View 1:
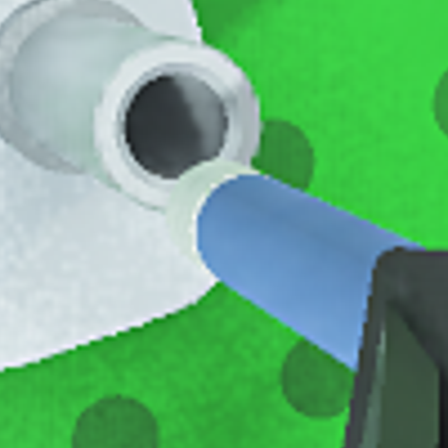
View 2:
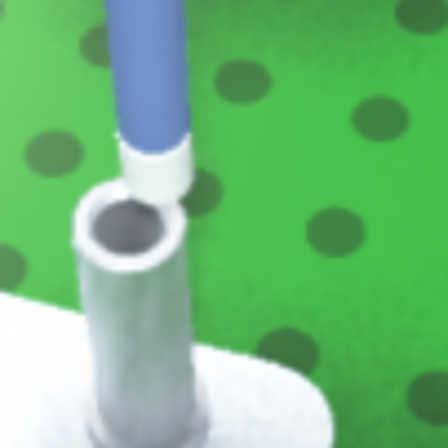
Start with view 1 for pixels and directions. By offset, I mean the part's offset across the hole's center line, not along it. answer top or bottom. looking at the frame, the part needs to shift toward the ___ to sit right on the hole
top

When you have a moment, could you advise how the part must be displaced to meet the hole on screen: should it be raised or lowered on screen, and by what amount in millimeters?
Raised, 5 mm
